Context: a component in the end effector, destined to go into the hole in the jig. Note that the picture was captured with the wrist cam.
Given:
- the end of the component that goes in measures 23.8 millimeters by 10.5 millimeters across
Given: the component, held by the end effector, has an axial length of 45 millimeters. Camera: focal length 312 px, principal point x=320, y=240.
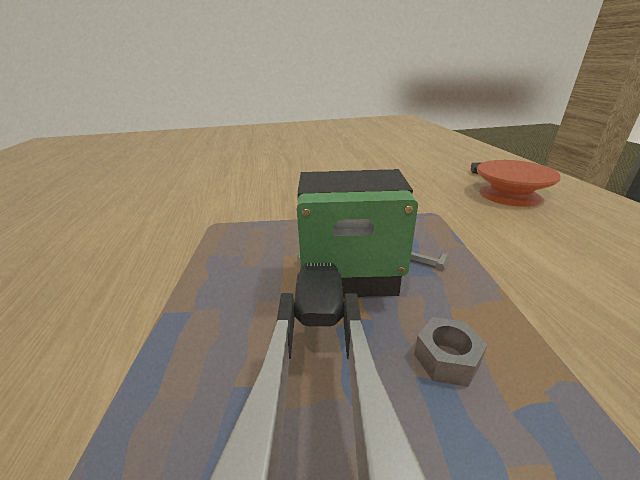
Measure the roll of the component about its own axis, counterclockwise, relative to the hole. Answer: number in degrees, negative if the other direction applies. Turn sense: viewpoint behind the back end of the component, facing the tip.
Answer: -2

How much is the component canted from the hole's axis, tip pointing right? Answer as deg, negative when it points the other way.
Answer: 0

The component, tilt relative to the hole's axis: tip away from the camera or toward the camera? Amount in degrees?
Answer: away, 1°

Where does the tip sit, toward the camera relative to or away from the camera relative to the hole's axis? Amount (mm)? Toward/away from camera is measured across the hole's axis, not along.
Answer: away, 26.6 mm

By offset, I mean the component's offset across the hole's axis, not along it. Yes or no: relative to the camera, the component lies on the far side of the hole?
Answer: Yes

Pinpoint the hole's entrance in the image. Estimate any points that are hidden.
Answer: x=353, y=227

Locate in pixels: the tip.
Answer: x=319, y=269

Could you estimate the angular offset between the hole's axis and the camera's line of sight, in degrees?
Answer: 29°

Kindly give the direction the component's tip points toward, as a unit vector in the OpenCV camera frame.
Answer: [0.00, -0.50, 0.87]

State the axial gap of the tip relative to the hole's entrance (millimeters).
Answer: 3.1 mm

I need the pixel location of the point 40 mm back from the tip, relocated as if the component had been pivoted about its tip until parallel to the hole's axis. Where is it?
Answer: x=318, y=314

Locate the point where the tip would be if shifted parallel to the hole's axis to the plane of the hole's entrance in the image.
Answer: x=319, y=266
